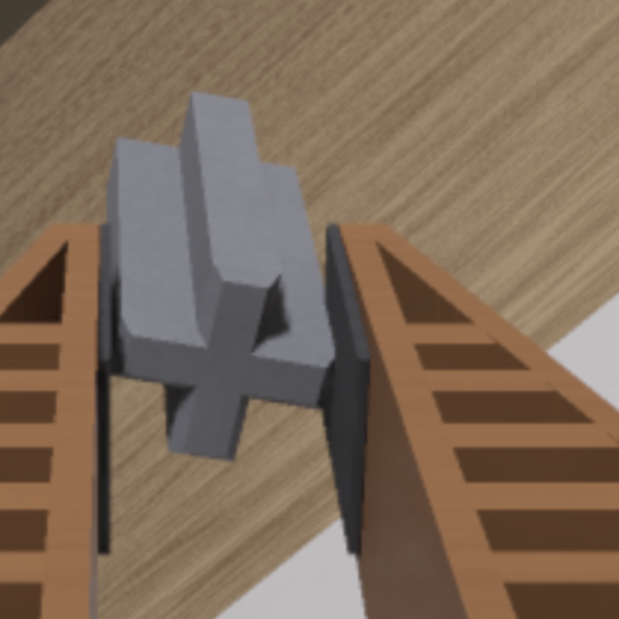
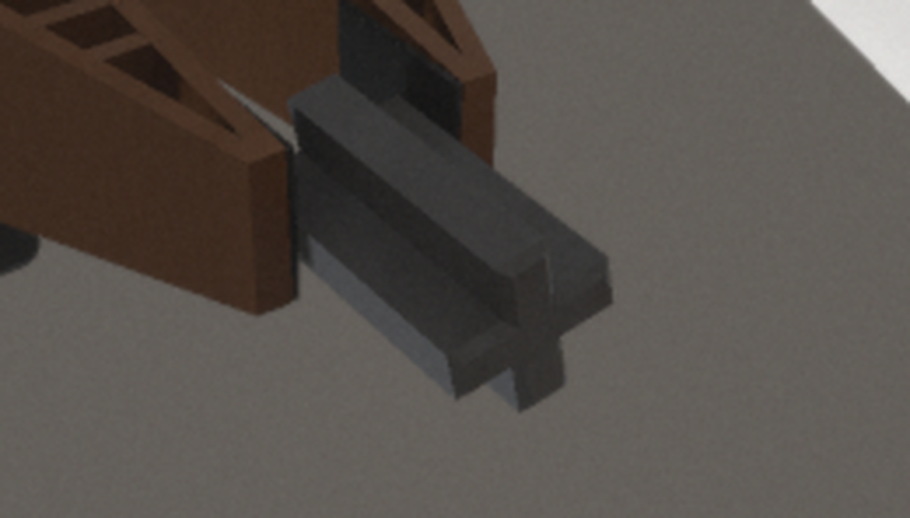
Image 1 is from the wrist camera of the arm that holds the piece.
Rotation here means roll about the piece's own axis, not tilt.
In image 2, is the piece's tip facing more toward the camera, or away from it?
toward
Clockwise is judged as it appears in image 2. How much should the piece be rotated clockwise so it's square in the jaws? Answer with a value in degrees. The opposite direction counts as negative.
+11
